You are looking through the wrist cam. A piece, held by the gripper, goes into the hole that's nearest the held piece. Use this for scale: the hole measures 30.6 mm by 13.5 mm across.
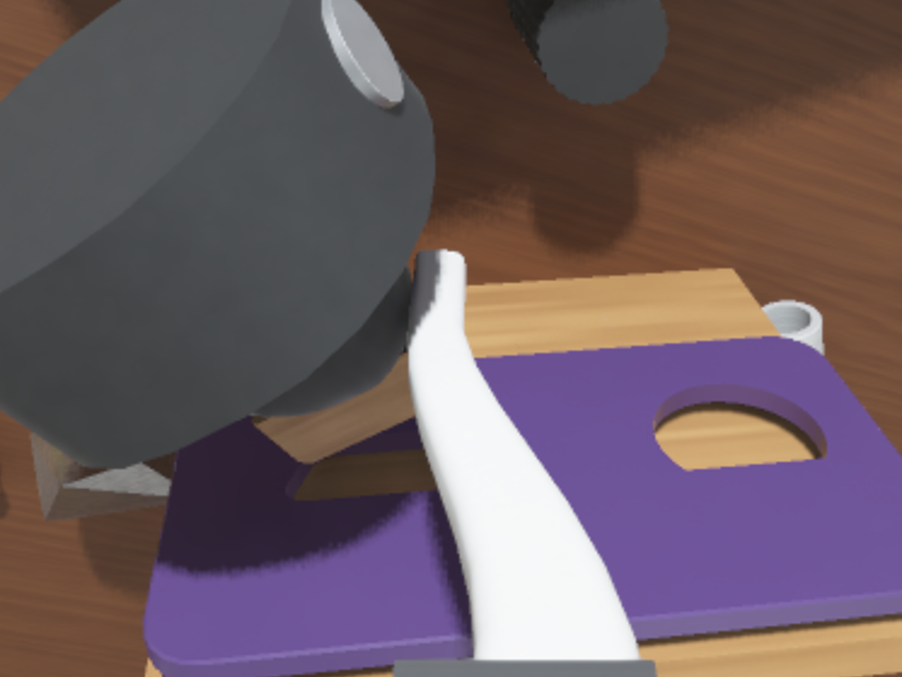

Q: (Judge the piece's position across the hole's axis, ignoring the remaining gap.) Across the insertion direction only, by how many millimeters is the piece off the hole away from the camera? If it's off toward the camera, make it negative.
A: -9 mm
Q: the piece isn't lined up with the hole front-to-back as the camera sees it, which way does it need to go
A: back, away from the camera
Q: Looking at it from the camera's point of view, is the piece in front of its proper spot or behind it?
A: front
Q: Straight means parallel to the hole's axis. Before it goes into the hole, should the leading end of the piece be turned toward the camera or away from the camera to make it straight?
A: toward
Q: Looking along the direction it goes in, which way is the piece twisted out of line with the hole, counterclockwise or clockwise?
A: It's twisted 7° clockwise out of line.
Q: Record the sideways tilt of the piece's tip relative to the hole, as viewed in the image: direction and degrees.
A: Right, 32°
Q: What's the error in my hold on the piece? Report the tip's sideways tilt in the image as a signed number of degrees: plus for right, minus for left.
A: 32°
